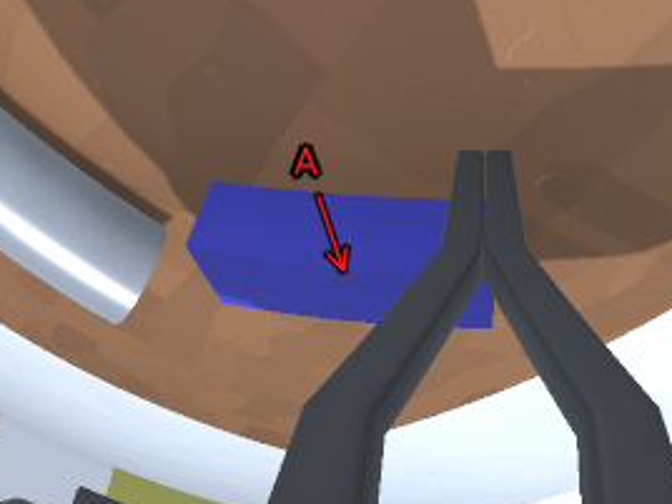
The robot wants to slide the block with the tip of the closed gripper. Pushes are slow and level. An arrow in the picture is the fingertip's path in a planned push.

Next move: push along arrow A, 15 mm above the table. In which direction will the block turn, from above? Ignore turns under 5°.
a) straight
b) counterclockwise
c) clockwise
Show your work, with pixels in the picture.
The push goes from (318, 195) to (343, 269).
In the picture, it goes mostly down.
The center of mass is at (347, 260). Projected to the push's height, it's at (345, 275).
The push's line passes through the center of mass.
Pushing down, through the center of mass, slides it with almost no turn.
Answer: a
